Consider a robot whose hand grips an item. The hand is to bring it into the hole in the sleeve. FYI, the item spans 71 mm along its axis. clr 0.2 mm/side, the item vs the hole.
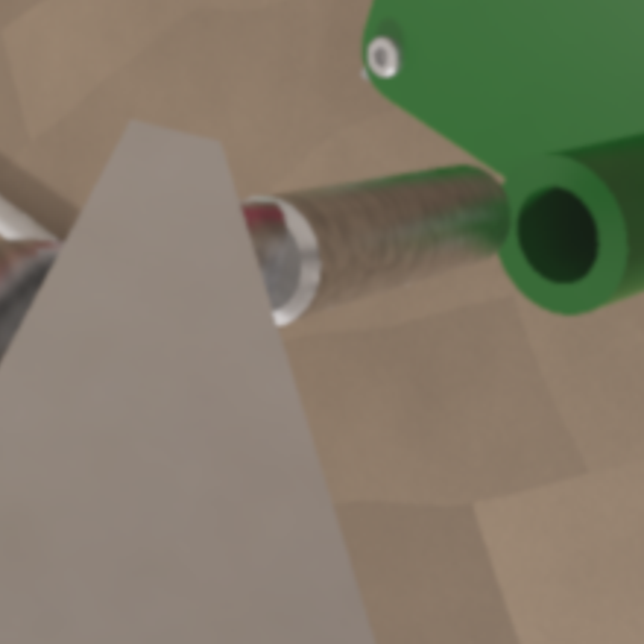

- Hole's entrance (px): (556, 235)
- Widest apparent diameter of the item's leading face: 80 px
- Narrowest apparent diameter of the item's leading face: 71 px
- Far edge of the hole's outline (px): (519, 244)
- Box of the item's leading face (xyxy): [433, 173, 505, 252]
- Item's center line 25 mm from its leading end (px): (315, 248)
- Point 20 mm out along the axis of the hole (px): (408, 278)
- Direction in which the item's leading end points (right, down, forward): [0.53, 0.02, 0.85]
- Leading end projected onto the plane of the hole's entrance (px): (540, 194)

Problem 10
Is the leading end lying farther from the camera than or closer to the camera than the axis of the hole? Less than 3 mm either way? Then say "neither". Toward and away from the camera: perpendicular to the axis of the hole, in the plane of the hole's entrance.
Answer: neither

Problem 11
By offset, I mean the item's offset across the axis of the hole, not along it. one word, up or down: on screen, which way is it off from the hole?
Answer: up

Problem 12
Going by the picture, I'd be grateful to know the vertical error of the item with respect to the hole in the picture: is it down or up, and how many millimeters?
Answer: Up, 4 mm

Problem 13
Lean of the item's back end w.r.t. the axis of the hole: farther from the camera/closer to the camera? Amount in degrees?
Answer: Closer, 14 degrees

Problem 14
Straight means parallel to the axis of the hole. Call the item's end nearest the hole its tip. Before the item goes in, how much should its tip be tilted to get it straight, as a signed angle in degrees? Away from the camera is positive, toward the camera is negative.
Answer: -14°
